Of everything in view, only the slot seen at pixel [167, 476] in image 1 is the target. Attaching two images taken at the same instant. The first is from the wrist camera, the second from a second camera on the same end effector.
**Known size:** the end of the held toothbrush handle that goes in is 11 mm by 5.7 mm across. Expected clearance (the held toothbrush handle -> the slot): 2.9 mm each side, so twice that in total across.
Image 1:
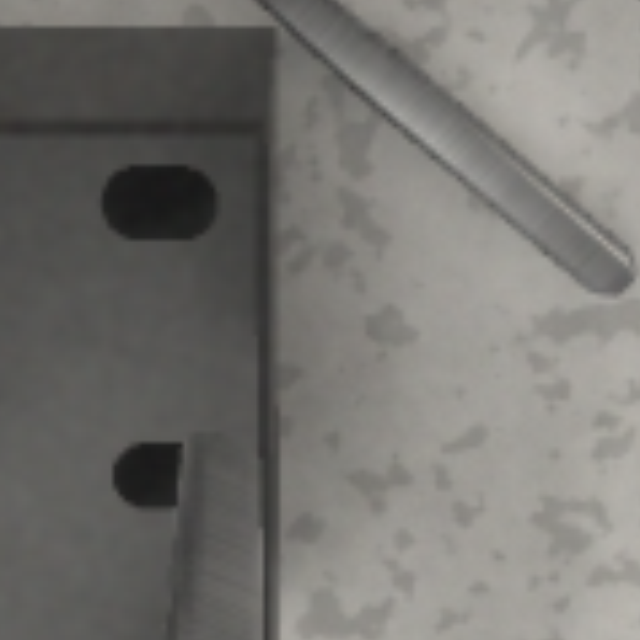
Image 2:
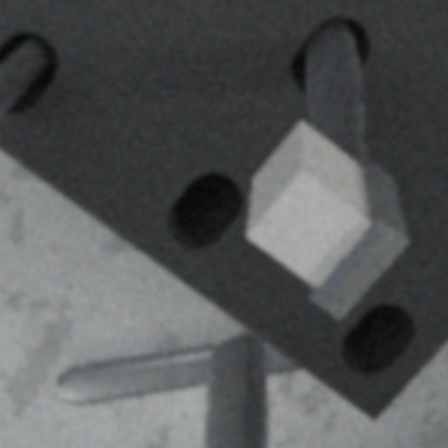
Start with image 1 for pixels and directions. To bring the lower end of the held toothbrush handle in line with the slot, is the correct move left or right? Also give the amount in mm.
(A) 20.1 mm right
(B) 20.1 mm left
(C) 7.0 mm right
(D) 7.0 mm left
D

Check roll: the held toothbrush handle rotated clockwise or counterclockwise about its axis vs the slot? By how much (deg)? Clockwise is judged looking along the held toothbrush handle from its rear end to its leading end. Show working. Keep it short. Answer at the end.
Across its leading end, its midline runs from [199, 437] to [243, 456]
Matched to the slot, that would run from [197, 447] to [246, 446]
So it's rolled about 26° clockwise
Answer: Clockwise, 26°

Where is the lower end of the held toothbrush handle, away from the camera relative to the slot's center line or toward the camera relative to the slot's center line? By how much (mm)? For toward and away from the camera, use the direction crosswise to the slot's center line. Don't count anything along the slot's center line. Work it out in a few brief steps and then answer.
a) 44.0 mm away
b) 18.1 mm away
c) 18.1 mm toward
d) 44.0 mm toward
Image 1: leading end at [221, 446], slot at [167, 476]
Image 2: leading end at [238, 343], slot at [205, 210]
Let g be the gap along the axis, d the offset away from image 1's camera, and s the offset to the right in image 1
s ≈ 7.0 mm
In image 1 it looks -5.0 mm out along the axis: 0.47 g + 0.88 d - 0.02 s = -5.0
In image 2 it looks 22.4 mm out along the axis: 0.31 g - 0.53 d + 0.79 s = 22.4
Solving: g = 23.5 mm, d = -18.1 mm
Answer: c

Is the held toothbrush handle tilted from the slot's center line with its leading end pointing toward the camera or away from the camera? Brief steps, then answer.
Leading end at [221, 446]
30 mm back along its center line: [218, 544]
If it were straight, that would be at [209, 561]
The difference has a component of 16.7 px toward the camera
At about 7.41 px/mm, that's 16.7 / 7.41 = 2.3 mm
Its rear end leans asin(2.3 / 30) = 4° that way, so its leading end points away from the camera
Answer: Away
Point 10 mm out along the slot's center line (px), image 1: [162, 508]
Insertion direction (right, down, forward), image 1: [0.00, -0.32, 0.95]
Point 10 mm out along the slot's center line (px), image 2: [201, 227]
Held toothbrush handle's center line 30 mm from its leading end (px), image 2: [236, 432]
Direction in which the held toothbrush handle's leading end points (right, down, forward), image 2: [-0.03, -0.39, 0.92]
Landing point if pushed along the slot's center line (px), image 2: [243, 296]
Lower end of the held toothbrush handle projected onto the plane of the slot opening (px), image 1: [229, 375]

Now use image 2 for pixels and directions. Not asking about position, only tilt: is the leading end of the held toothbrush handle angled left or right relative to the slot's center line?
Left

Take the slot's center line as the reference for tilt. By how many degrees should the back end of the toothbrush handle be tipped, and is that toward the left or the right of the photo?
3°, toward the left.
